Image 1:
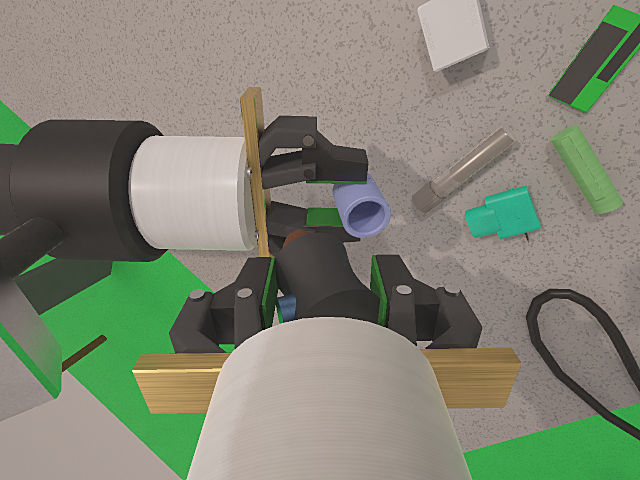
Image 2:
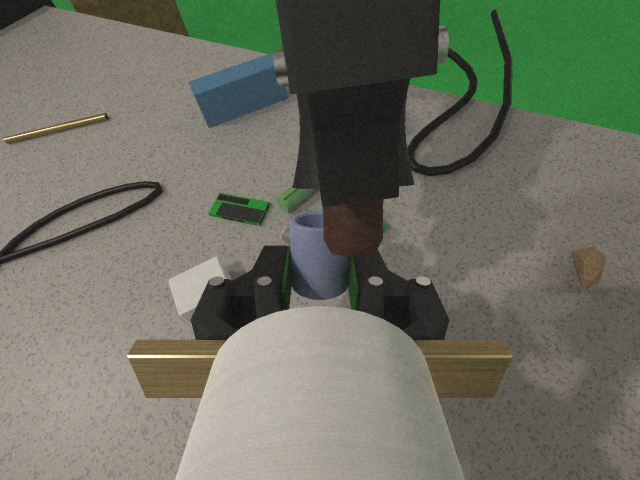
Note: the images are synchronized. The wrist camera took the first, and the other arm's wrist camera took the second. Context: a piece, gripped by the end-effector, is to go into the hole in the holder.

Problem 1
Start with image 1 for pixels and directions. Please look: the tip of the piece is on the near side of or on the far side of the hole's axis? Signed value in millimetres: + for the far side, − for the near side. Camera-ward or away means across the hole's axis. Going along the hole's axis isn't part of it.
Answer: 0.7

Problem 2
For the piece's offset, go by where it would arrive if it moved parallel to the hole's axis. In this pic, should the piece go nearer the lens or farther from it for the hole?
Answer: Nearer

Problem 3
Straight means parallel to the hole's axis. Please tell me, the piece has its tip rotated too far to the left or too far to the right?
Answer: Too far to the left.

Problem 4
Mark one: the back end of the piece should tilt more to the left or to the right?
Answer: left
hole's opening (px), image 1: (367, 218)
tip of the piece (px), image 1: (298, 242)
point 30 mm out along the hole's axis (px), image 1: (386, 261)
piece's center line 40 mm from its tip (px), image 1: (328, 302)
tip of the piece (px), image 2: (353, 250)
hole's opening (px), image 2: (320, 219)
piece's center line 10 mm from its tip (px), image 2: (352, 215)
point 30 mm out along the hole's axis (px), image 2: (320, 134)
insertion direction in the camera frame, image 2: [0.00, 0.92, 0.38]
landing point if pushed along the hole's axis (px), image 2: (353, 255)
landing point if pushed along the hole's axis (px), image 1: (298, 240)
